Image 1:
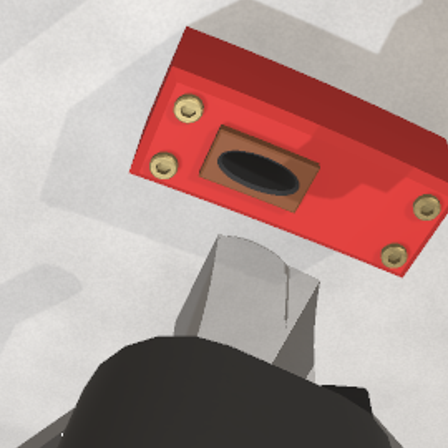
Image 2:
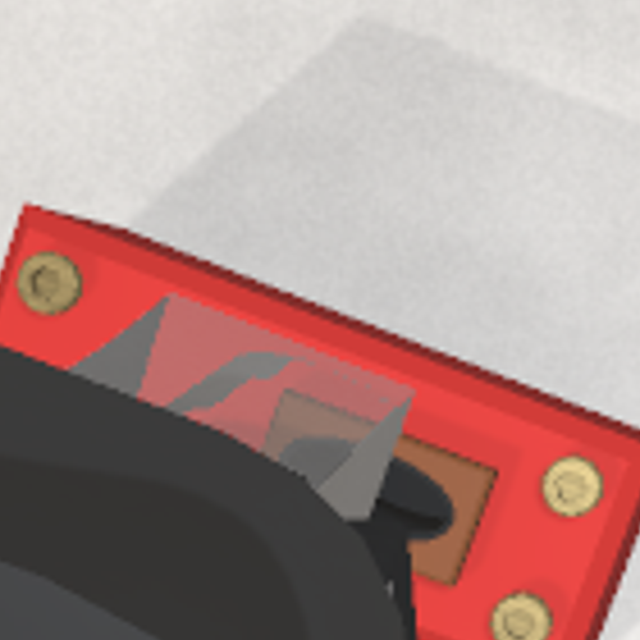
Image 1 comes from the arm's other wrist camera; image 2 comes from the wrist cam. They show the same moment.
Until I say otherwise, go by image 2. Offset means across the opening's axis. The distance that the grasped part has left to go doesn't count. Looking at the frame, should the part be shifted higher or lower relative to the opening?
Lower

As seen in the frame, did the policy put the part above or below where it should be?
Above

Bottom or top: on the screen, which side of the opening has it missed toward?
top

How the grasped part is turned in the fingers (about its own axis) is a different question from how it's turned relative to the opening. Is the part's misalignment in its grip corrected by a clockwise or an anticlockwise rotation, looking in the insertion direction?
Anticlockwise

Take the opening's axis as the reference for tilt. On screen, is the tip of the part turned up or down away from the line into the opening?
up

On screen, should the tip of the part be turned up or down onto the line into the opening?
down

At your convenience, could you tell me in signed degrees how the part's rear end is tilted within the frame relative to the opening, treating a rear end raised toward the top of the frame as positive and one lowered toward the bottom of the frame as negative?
-12.4°

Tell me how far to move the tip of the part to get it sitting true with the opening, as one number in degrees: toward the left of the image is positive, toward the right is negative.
-1.8°
